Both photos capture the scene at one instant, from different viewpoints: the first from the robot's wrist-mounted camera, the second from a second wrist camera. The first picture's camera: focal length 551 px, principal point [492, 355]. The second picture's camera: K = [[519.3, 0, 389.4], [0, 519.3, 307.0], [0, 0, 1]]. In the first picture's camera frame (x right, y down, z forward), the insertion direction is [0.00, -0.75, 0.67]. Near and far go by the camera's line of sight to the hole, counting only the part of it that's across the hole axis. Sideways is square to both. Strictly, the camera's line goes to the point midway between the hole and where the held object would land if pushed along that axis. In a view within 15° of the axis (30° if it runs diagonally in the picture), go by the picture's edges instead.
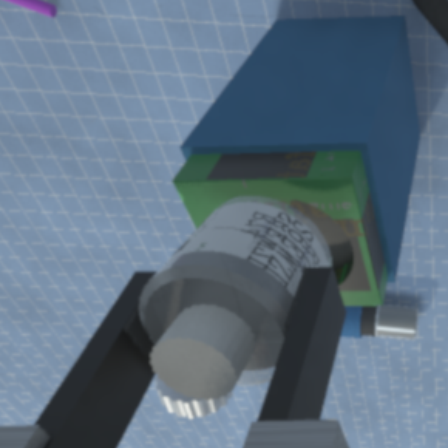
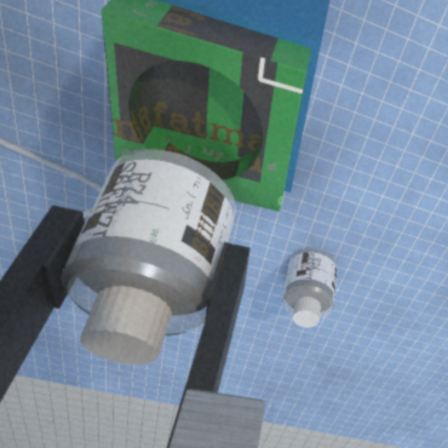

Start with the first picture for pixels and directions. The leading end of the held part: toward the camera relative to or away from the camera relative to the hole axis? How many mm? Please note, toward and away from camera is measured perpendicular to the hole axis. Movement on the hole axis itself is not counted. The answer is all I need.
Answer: 11 mm toward
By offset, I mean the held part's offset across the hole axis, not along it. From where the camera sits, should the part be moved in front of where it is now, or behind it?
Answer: behind
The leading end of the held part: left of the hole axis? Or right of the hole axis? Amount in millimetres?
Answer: 5 mm left
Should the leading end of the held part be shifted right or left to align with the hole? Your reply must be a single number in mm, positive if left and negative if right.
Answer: -5
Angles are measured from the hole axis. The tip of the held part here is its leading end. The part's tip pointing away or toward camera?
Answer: away
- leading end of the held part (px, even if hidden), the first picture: [271, 251]
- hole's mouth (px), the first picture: [293, 249]
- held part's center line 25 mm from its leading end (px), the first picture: [239, 300]
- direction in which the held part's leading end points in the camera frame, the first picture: [0.00, -0.63, 0.78]
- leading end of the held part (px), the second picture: [176, 192]
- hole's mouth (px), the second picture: [197, 126]
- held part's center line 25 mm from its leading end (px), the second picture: [152, 260]
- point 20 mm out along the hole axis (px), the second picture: [179, 164]
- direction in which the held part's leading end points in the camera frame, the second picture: [0.04, -0.84, 0.54]
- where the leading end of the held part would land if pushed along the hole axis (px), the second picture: [191, 159]
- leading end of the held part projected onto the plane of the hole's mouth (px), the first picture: [286, 216]
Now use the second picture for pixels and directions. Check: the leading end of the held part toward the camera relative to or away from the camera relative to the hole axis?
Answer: away
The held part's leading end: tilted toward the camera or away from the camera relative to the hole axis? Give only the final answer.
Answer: toward
